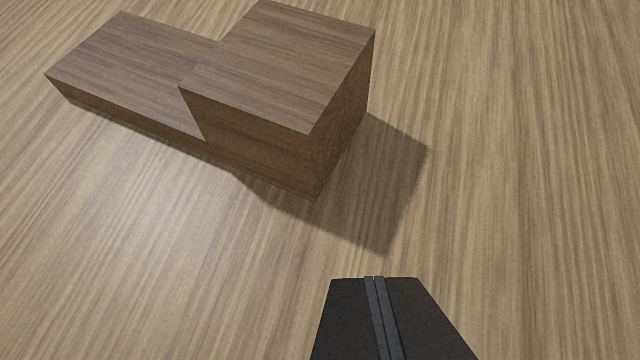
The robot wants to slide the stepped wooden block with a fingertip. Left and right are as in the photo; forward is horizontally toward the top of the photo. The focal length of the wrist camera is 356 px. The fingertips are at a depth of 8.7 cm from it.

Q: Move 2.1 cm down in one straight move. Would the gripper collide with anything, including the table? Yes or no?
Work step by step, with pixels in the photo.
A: Path of the gripper's tip: [373, 288] to [366, 306]
Height above the table: 4.0 cm to 1.9 cm
Nothing is in the way.
Answer: No

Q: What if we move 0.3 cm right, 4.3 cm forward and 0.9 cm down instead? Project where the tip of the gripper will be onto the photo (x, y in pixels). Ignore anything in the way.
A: [370, 163]

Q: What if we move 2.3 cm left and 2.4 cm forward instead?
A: [284, 204]
